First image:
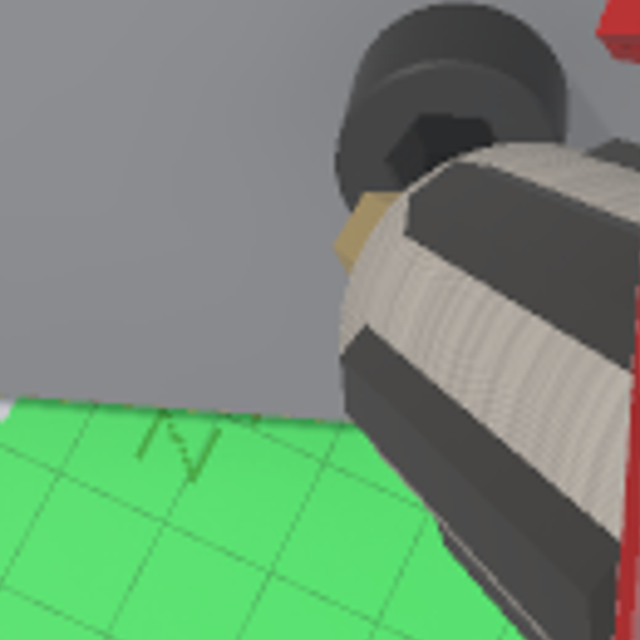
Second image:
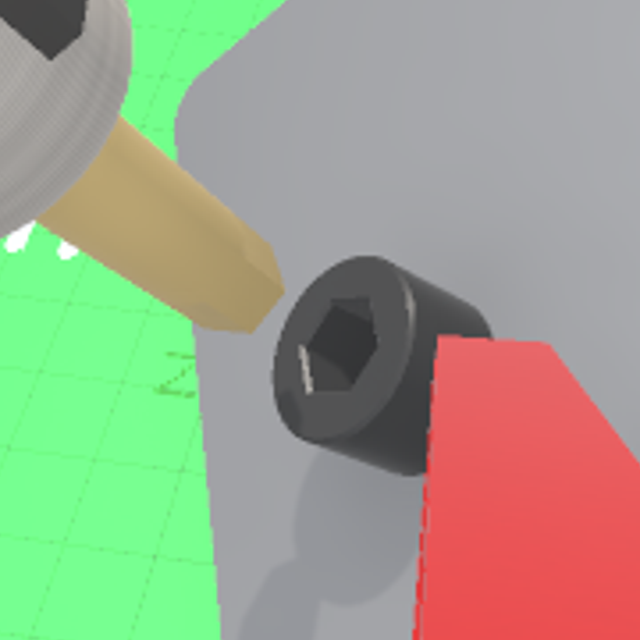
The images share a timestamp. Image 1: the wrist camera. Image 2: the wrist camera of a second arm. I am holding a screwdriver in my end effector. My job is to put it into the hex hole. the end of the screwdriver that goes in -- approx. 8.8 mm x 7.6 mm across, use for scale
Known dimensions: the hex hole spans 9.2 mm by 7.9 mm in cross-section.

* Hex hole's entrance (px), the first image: [449, 167]
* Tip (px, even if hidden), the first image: [393, 244]
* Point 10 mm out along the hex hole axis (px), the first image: [439, 230]
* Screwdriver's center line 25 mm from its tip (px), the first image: [468, 292]
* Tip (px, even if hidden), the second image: [240, 288]
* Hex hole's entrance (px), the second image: [338, 345]
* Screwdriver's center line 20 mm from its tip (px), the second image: [130, 206]
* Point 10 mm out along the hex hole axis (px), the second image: [253, 308]
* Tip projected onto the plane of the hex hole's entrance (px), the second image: [320, 324]
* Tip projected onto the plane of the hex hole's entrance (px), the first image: [405, 183]
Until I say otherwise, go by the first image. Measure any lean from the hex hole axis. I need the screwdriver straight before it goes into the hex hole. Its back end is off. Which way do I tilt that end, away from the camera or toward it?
Away from the camera.
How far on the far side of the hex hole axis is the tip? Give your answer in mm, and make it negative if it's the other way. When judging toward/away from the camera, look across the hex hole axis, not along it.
1.9
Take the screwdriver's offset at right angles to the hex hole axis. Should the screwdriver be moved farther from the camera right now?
No
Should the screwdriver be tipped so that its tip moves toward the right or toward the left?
Its tip should move toward the right.
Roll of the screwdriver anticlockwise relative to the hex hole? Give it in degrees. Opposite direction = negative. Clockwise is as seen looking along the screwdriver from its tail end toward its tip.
1
